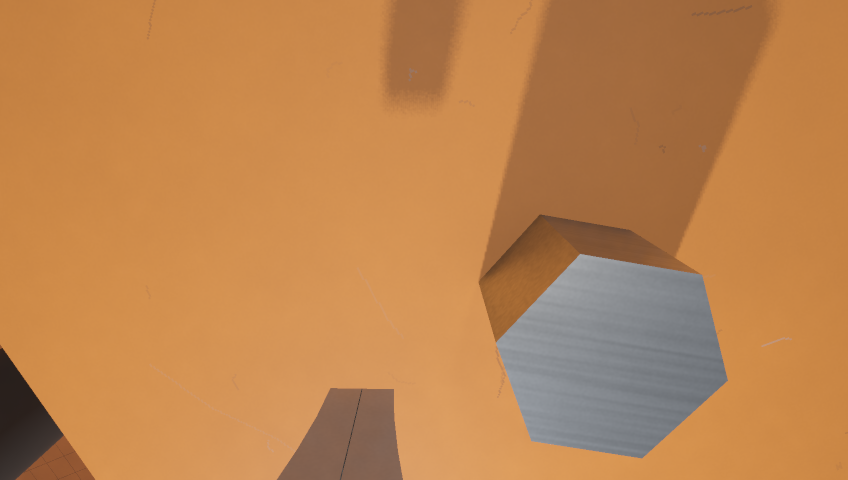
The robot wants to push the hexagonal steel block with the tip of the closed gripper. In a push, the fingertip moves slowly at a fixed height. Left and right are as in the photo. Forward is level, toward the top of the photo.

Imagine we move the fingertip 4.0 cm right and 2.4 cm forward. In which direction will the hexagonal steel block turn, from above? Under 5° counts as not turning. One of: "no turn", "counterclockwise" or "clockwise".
clockwise

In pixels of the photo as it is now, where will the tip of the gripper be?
(546, 301)

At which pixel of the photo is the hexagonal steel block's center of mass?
(586, 324)

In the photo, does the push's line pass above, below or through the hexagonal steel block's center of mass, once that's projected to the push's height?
Above it

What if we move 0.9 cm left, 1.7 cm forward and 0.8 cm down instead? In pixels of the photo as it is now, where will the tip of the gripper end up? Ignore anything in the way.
(327, 317)

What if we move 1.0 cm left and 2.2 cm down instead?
(335, 354)

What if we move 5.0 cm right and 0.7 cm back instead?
(580, 427)

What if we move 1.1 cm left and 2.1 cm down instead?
(330, 357)

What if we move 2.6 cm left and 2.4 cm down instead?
(276, 350)

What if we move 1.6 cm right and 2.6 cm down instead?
(430, 348)
